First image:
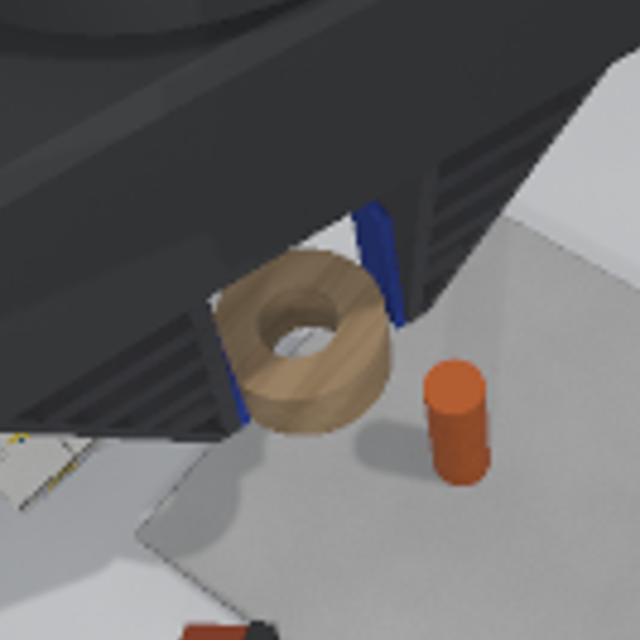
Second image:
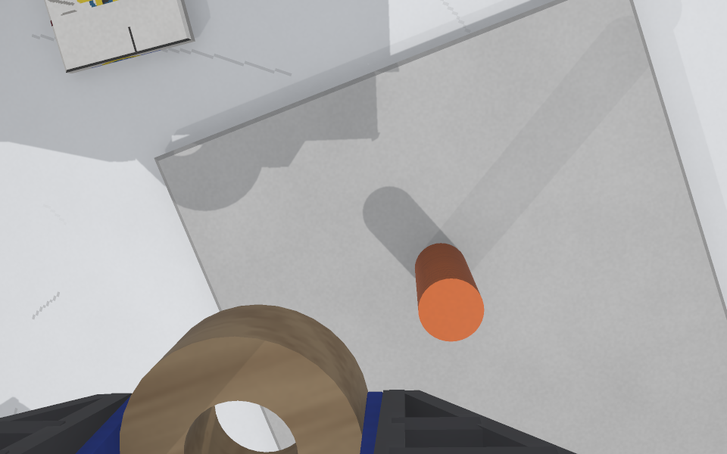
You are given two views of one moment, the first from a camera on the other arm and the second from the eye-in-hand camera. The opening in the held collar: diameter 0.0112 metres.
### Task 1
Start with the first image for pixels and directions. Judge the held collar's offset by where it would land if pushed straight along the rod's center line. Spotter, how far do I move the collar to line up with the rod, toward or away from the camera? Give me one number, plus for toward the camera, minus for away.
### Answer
-10.2 mm

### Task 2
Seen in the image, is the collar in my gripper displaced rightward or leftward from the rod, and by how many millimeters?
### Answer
Leftward, 21.1 mm

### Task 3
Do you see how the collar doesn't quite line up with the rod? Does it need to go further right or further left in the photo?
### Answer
It needs to go further right.
